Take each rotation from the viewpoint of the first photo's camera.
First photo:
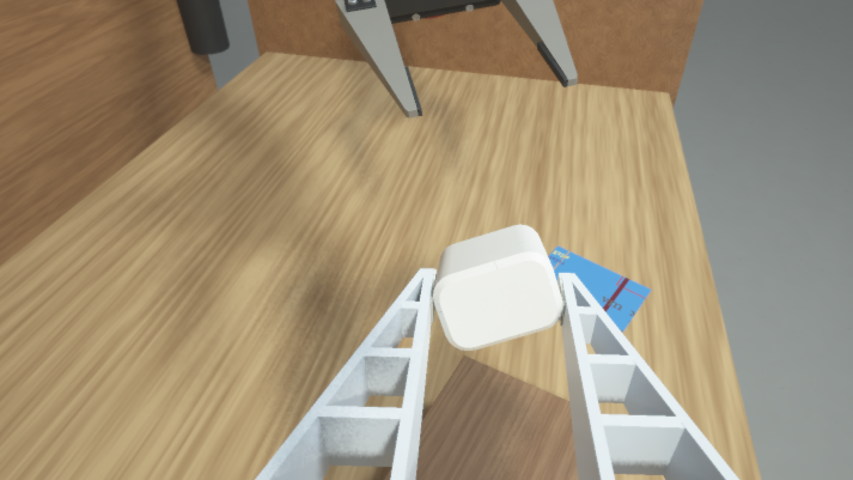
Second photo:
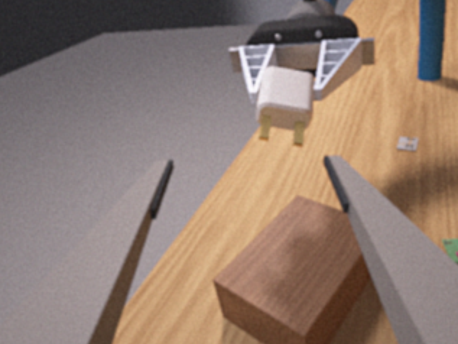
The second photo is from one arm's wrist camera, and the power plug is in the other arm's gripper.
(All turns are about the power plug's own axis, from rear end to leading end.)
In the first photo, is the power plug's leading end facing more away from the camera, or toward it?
Away
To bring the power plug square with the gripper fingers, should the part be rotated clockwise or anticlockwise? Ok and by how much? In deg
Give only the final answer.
Clockwise, 19°
